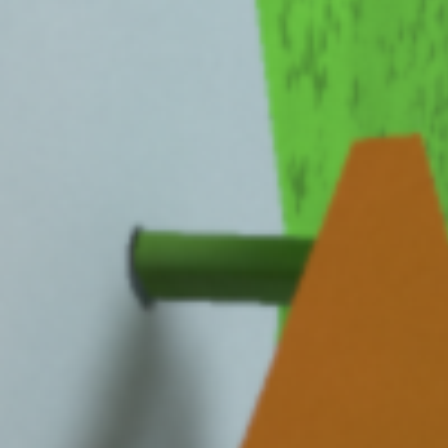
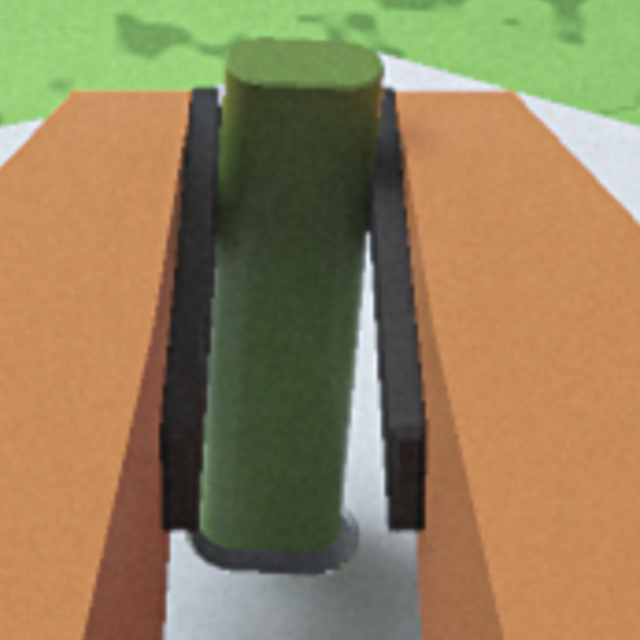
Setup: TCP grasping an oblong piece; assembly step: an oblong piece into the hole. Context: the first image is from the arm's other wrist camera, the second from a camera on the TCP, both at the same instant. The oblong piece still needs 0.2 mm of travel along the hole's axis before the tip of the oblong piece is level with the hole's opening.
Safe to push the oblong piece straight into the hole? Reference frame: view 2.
Yes. It's lined up and straight, so push it straight in.
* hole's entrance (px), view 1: (143, 269)
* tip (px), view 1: (146, 265)
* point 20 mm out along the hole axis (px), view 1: (386, 280)
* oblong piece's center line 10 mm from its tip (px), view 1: (266, 270)
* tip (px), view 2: (269, 523)
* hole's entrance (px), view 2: (272, 530)
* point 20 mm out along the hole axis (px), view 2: (295, 232)
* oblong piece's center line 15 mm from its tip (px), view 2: (286, 304)
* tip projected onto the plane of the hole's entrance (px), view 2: (269, 525)
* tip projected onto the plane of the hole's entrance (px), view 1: (144, 265)
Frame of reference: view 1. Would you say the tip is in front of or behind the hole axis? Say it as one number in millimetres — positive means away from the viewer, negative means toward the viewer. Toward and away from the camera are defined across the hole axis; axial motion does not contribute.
0.0
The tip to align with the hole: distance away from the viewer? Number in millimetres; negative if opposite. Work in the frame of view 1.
0.0
